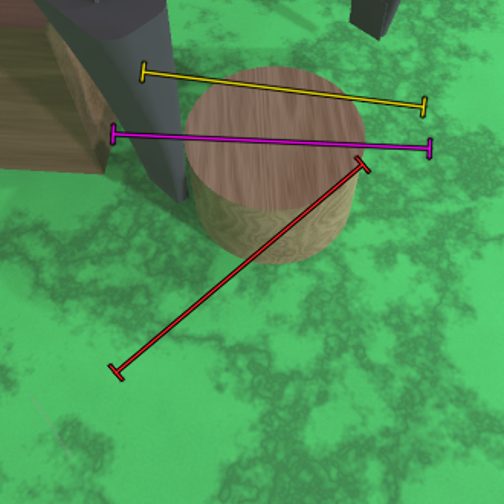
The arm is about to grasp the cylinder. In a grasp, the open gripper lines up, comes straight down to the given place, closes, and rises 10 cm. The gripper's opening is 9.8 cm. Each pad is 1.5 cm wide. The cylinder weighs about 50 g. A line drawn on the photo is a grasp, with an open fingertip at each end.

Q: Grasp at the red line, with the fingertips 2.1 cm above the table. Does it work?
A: No.
